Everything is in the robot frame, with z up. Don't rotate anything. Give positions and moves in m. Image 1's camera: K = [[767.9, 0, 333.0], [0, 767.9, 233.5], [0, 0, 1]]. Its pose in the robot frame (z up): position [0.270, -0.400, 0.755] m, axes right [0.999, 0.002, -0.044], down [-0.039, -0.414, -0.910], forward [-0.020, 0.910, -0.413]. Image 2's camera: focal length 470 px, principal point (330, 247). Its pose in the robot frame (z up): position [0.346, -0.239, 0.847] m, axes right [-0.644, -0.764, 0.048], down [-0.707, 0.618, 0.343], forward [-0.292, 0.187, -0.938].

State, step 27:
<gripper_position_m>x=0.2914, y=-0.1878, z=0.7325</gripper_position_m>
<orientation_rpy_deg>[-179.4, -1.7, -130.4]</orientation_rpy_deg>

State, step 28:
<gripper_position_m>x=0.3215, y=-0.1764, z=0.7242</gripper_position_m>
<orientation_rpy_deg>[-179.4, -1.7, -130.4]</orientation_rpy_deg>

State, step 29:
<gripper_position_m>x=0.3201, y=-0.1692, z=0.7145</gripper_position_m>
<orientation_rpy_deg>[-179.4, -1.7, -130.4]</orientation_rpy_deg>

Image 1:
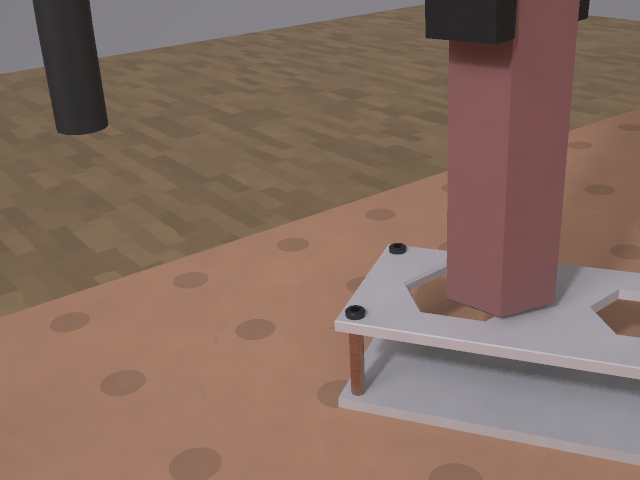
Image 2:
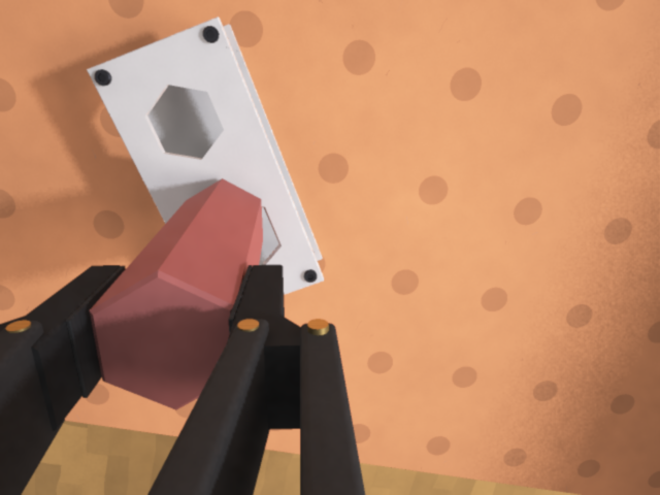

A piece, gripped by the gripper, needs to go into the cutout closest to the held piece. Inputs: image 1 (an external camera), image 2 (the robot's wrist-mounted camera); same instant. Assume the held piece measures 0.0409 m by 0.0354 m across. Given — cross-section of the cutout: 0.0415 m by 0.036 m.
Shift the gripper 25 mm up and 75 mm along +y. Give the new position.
x=0.3201, y=-0.0942, z=0.7395
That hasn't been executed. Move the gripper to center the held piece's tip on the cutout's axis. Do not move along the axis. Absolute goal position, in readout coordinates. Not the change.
x=0.3085, y=-0.1658, z=0.7145
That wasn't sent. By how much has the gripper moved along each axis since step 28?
x=-0.0014, y=0.0072, z=-0.0097
